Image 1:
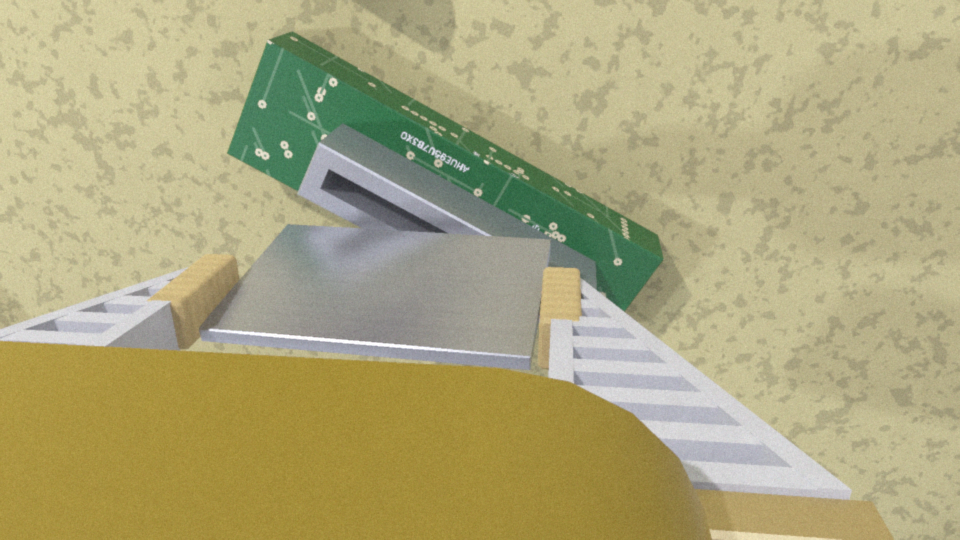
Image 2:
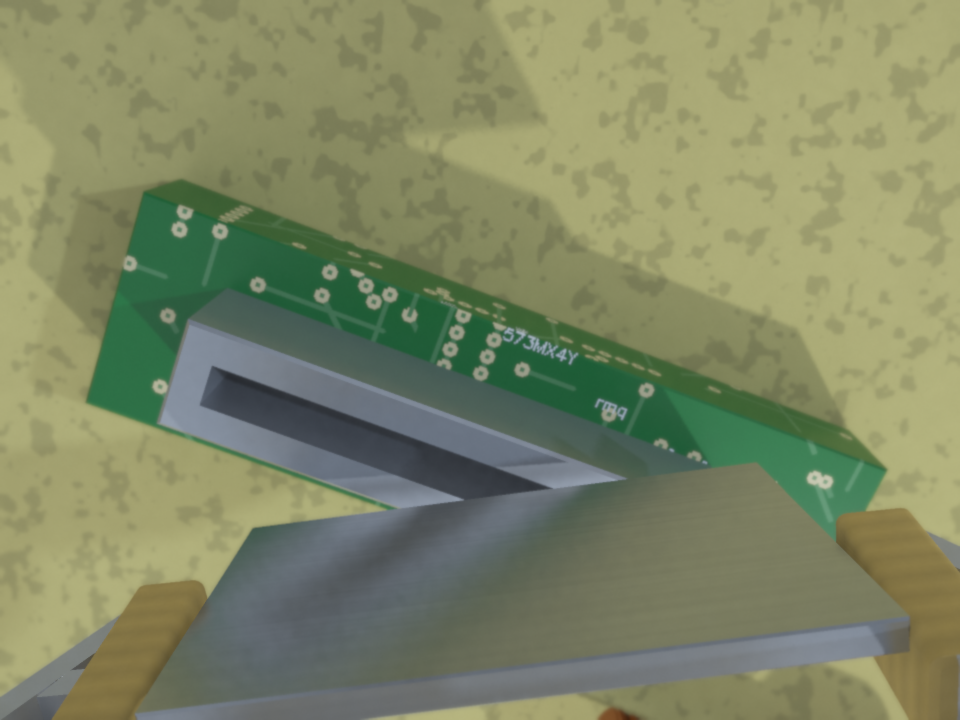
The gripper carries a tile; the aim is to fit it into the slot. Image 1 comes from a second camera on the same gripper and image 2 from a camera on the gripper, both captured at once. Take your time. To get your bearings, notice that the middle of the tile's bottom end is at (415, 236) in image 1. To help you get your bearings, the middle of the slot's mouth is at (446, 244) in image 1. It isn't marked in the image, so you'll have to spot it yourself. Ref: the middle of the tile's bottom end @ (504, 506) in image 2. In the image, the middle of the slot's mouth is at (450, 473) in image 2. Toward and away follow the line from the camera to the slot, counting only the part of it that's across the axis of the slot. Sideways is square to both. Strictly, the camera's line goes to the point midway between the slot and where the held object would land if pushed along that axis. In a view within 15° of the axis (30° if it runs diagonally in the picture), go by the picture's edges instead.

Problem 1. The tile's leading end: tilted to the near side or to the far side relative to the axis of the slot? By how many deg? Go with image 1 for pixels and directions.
near side, 6 degrees

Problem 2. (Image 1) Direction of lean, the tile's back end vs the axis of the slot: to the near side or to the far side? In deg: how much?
far side, 6 degrees

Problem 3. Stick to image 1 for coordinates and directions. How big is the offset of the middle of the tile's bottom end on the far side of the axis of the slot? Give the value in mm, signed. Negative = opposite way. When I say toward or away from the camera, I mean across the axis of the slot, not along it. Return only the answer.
-0.2

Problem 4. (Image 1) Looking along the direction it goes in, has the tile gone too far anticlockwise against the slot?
Yes

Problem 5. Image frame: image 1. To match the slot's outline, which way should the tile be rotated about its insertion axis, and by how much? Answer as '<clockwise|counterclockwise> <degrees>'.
clockwise 28

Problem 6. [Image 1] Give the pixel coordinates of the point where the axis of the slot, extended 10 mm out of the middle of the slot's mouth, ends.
(437, 265)

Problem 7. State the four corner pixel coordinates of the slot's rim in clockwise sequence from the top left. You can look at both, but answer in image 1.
(328, 168), (570, 299), (558, 316), (319, 188)

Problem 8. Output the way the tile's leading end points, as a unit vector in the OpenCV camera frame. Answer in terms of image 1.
[0.17, -0.52, 0.84]

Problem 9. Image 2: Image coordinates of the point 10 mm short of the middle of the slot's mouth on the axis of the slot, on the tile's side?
(445, 514)

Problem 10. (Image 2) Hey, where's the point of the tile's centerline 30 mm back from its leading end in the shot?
(517, 643)

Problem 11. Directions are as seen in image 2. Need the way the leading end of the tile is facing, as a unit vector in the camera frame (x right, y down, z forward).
[-0.01, -0.19, 0.98]

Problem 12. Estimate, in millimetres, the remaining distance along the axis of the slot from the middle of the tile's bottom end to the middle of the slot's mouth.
3.5 mm

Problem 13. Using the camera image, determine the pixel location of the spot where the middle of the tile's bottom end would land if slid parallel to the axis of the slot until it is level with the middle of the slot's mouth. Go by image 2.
(504, 492)

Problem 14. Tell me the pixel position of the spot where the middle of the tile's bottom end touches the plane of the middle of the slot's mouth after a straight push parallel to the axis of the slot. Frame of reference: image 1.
(419, 230)

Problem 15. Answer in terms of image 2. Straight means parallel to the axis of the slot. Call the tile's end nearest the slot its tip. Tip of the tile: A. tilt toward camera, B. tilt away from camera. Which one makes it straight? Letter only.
A

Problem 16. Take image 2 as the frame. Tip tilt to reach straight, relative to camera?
6° toward the camera.
